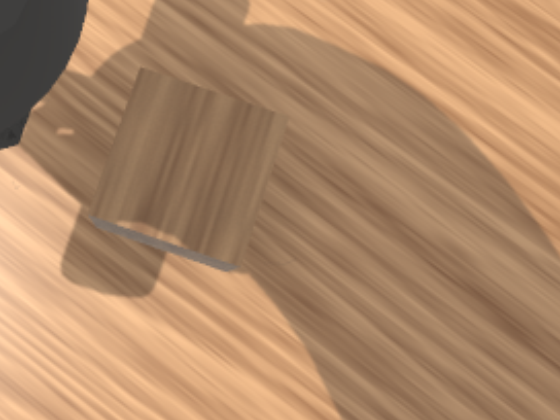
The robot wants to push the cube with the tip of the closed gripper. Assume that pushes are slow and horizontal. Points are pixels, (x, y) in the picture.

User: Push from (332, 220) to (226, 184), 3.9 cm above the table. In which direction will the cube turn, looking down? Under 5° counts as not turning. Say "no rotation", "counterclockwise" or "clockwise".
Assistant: no rotation
